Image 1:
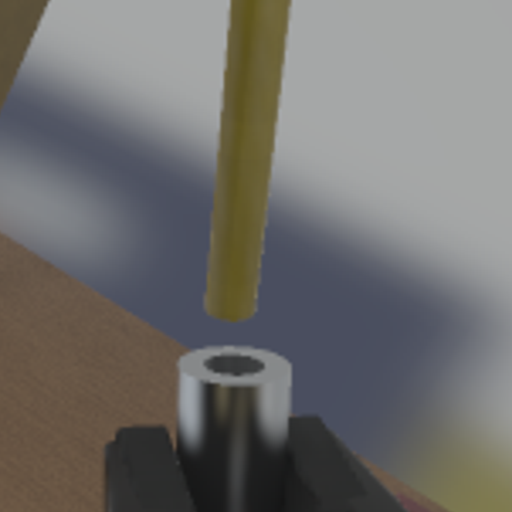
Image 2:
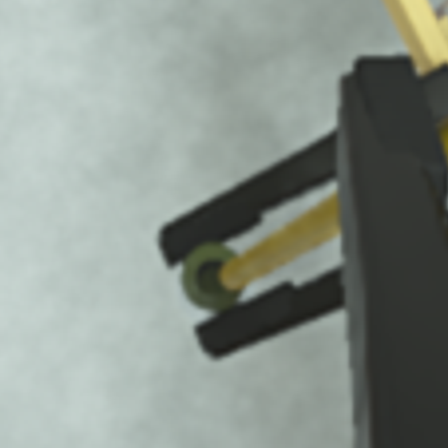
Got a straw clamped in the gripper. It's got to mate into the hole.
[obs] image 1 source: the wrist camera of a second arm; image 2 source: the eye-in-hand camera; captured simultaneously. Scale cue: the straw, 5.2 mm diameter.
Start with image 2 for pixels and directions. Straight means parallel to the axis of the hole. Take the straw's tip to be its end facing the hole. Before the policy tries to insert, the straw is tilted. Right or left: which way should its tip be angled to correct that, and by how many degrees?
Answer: Right, 13 degrees
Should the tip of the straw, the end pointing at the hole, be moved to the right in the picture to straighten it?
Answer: Yes
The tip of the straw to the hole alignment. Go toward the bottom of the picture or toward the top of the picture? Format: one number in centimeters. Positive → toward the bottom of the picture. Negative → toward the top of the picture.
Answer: +0.01
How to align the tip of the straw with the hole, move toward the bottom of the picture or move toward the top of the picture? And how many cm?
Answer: down, 0.01 cm
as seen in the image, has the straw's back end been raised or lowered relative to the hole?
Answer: it's been raised.
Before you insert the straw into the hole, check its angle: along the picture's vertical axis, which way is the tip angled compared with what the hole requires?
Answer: Down
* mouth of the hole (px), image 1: (234, 364)
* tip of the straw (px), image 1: (229, 308)
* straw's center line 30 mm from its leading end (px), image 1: (259, 14)
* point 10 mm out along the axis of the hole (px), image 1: (237, 277)
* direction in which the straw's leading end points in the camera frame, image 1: [0.03, 0.84, 0.54]
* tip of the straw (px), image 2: (234, 275)
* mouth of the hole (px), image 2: (213, 277)
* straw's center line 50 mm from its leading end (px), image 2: (316, 226)
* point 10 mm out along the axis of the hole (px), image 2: (213, 275)
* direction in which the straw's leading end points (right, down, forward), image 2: [-0.27, 0.38, 0.88]
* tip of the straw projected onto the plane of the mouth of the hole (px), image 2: (234, 277)
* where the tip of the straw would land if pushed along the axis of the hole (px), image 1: (227, 376)
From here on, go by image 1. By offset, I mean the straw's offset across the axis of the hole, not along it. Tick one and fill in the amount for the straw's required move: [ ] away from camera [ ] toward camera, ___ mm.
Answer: Away from camera, 3.7 mm
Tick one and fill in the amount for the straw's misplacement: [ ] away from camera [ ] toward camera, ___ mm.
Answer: Toward camera, 3.7 mm
